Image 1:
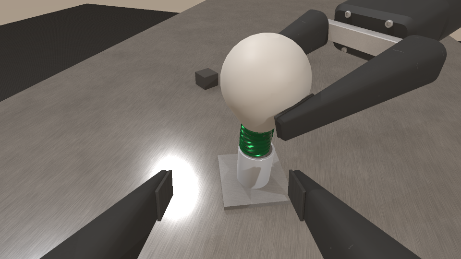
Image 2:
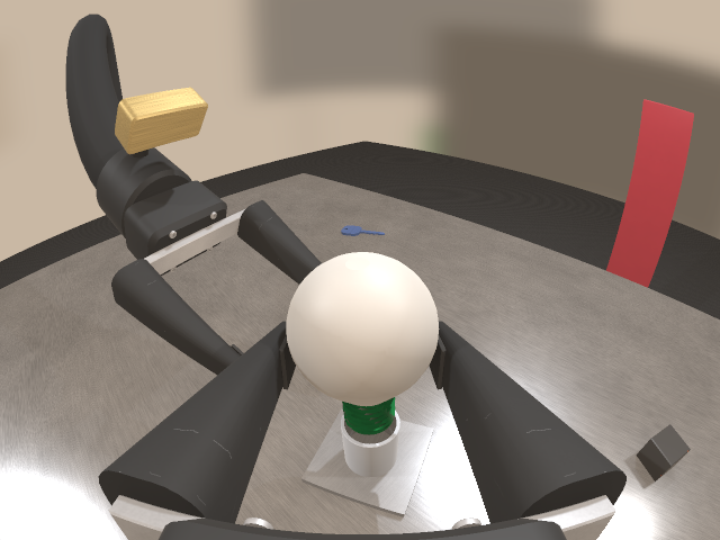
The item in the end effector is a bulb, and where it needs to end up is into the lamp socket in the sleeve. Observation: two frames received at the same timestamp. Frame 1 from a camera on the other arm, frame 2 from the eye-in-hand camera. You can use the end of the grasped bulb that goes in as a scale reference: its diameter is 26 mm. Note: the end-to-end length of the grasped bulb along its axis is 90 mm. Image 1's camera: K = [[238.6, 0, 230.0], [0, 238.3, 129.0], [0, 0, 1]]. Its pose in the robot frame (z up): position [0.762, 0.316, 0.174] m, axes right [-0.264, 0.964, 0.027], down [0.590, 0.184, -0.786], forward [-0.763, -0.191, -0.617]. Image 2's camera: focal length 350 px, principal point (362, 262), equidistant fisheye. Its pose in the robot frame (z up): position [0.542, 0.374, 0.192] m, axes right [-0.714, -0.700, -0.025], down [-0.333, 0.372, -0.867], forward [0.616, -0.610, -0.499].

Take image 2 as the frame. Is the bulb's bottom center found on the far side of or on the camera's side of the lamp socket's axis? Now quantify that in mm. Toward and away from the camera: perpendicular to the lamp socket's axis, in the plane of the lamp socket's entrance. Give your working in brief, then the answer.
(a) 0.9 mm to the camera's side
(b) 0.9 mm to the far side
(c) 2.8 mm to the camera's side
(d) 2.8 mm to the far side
Image 2: bottom at (369, 415), lamp socket at (370, 422)
Image 1: bottom at (254, 146), lamp socket at (256, 147)
Let g be the gap along the axis, d the offset away from image 2's camera, and s the offset to the right in image 2
s ≈ -0.3 mm
In image 2 it looks 3.6 mm out along the axis: 0.56 g + 0.83 d = 3.6
In image 1 it looks 0.3 mm out along the axis: 0.74 g - 0.42 d + 0.52 s = 0.3
Solving: g = 2.2 mm, d = 2.8 mm
Final answer: d
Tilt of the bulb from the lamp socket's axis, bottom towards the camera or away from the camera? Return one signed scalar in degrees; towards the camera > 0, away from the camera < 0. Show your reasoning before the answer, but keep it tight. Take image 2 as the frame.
If it were straight, the bulb would be seen about 35° from end-on
It's seen about 34° from end-on
Its top leans 35 - 34 = 1° towards the camera, so its bottom points away from the camera
Final answer: -1
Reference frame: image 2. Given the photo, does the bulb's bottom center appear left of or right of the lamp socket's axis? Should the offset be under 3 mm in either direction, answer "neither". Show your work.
Bottom at (369, 415), lamp socket at (370, 422)
Gap along the axis ≈ 2.2 mm
Pushed straight in, it lands at (369, 417)
Its miss has a component of 0.6 px left
Scale that way ≈ 1.97 px/mm
Offset = 0.6 / 1.97 = 0.3 mm
Final answer: neither
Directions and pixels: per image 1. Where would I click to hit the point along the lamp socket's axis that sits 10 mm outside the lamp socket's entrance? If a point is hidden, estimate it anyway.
(257, 138)
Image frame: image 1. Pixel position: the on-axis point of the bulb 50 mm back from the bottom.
(262, 94)
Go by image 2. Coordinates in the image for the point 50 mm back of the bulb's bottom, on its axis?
(364, 346)
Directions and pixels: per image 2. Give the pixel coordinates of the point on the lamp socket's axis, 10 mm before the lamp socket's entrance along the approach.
(370, 411)
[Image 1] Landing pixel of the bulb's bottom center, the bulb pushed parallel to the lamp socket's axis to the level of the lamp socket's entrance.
(253, 148)
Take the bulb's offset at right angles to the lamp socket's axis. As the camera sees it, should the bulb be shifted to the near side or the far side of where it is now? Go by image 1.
the far side
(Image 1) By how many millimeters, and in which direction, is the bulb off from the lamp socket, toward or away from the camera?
2.0 mm toward the camera
